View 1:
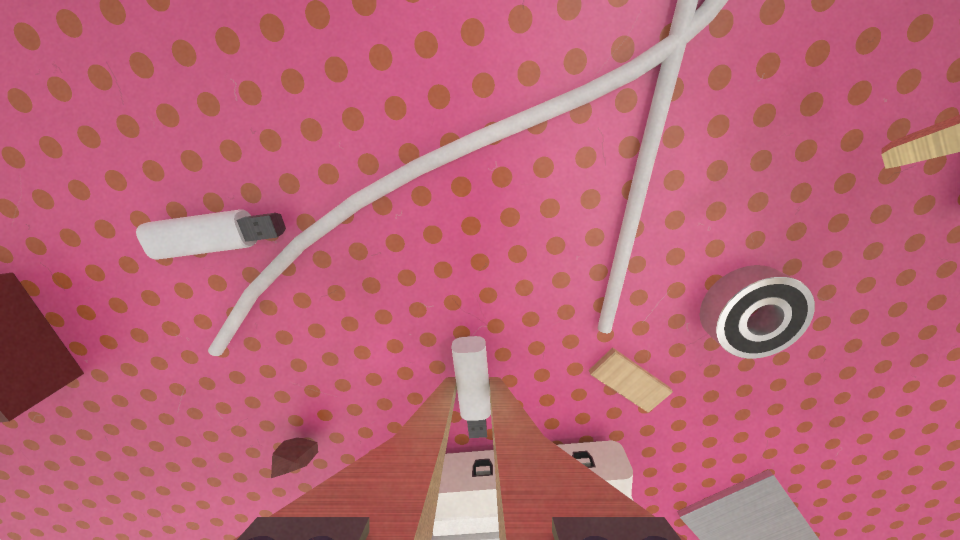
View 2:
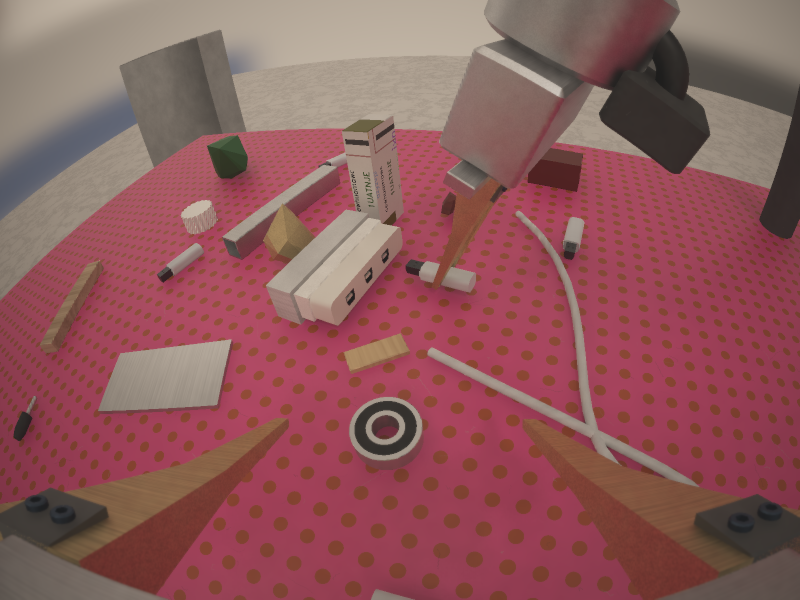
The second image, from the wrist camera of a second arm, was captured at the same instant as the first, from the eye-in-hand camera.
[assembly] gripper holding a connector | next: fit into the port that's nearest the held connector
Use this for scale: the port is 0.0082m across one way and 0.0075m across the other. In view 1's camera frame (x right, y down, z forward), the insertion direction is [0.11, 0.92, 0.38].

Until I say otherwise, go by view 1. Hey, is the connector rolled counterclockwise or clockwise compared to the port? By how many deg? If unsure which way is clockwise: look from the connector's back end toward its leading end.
0 deg
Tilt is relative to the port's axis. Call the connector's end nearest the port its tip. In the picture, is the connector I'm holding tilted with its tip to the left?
Yes
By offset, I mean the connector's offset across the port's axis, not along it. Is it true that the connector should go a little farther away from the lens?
No
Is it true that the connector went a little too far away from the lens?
Yes
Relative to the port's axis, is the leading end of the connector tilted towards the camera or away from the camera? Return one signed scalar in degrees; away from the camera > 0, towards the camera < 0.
2
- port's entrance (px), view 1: (482, 467)
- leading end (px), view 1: (478, 431)
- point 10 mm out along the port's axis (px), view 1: (480, 451)
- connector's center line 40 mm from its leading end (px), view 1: (470, 359)
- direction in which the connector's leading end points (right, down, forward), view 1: [0.08, 0.91, 0.41]
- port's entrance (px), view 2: (385, 256)
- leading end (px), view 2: (408, 266)
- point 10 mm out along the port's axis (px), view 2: (397, 259)
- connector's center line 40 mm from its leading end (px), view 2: (461, 280)
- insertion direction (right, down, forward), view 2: [-0.89, -0.25, 0.37]
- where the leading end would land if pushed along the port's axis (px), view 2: (386, 261)
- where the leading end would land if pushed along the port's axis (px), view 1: (482, 459)
